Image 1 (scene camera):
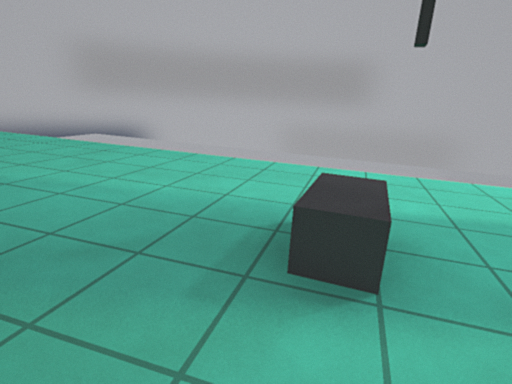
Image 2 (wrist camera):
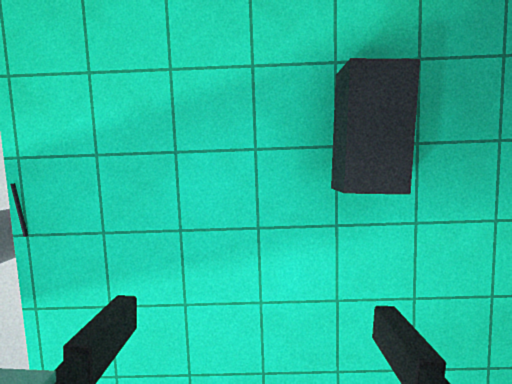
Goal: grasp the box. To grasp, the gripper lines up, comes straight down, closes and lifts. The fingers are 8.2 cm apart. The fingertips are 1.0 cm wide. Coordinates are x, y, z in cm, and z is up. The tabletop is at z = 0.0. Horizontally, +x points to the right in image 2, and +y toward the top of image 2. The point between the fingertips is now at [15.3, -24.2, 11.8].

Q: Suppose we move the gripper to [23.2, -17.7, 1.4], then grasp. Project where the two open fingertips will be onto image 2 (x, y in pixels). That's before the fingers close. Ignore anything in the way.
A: [314, 142] and [436, 147]

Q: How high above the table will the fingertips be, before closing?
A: 1.4 cm

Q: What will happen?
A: It's held firmly, and lifts cleanly.

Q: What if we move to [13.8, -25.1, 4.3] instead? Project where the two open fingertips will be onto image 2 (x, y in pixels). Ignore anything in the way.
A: [163, 263] and [299, 268]

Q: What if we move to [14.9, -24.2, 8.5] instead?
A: [158, 276] and [337, 283]
